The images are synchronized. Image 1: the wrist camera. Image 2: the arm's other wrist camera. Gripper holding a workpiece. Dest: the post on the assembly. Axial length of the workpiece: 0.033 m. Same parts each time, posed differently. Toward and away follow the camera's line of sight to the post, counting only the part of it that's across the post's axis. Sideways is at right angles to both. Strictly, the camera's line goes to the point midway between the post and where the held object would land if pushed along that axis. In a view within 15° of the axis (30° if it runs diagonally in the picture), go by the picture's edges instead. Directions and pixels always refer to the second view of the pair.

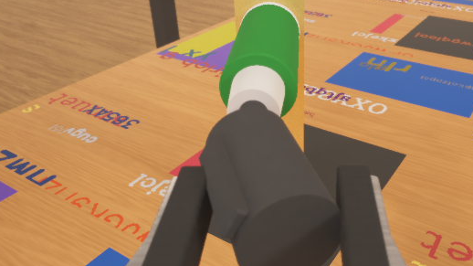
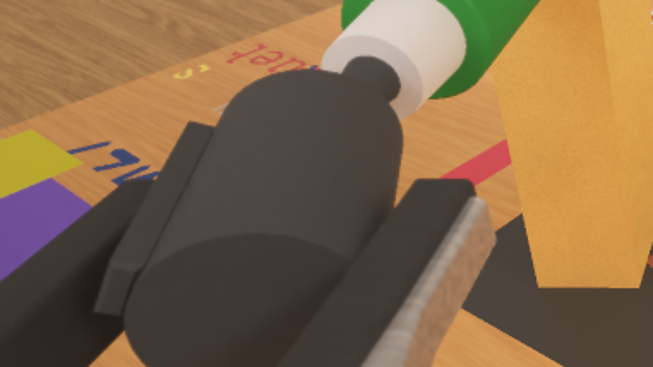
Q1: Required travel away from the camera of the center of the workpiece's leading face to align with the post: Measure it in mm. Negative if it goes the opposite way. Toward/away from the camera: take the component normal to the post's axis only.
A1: 0.2

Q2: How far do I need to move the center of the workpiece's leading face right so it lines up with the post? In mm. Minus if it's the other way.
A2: 0.0
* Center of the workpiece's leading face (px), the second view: (314, 139)
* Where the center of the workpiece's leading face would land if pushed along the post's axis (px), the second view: (340, 113)
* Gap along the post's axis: 6.3 mm

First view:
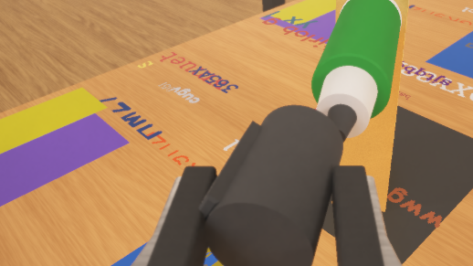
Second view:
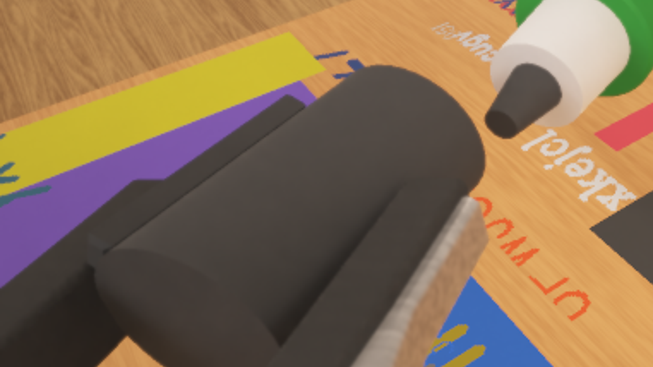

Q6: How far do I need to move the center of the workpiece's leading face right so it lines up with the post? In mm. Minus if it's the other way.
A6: 7.0

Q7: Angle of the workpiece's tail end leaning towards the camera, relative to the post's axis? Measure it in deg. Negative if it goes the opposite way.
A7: 1
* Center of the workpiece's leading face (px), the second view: (413, 132)
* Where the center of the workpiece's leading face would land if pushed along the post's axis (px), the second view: (447, 101)
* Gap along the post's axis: 7.0 mm
